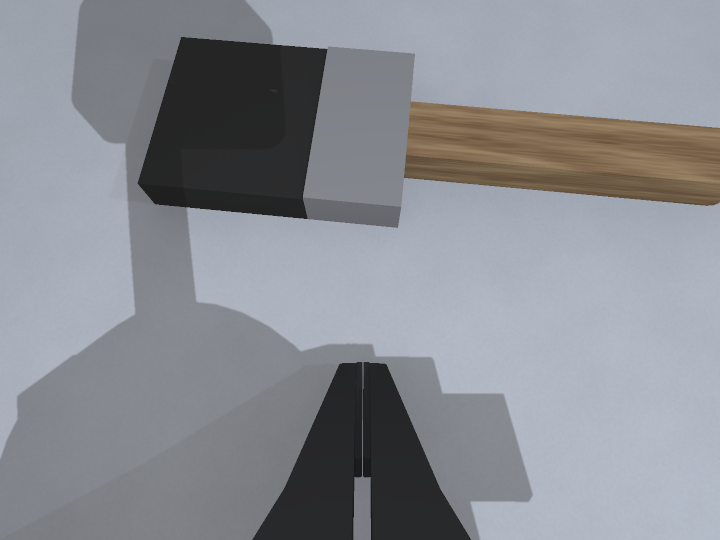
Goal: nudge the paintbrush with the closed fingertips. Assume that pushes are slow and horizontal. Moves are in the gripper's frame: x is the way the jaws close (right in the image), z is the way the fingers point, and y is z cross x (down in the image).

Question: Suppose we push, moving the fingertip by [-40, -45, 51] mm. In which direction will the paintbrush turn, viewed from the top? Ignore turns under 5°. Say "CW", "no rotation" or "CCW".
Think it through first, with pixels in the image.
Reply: The push goes from [362, 370] to [227, 136].
In the image, it goes mostly up.
The center of mass is at [388, 138].
The push's line passes left of the center of mass.
Pushing up, left of the center of mass, turns it clockwise.
Answer: CW
